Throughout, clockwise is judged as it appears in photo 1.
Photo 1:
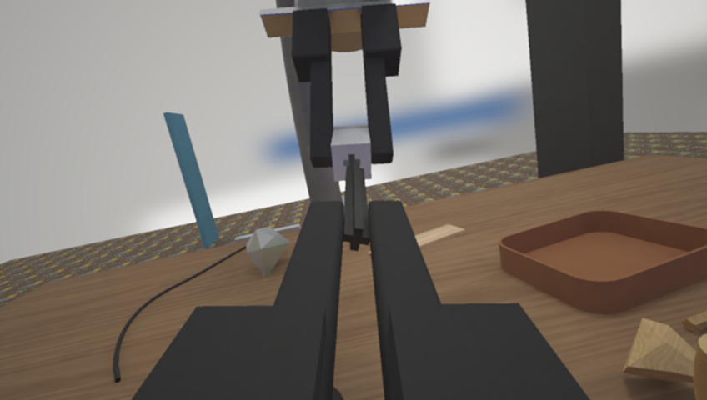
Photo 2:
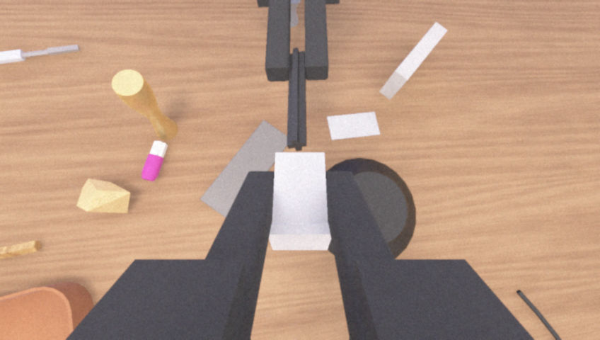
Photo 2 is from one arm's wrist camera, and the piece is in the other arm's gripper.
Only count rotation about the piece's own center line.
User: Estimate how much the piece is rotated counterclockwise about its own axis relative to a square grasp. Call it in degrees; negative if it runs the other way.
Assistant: -12
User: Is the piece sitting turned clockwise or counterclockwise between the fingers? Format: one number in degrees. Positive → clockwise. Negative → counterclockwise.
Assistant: 12
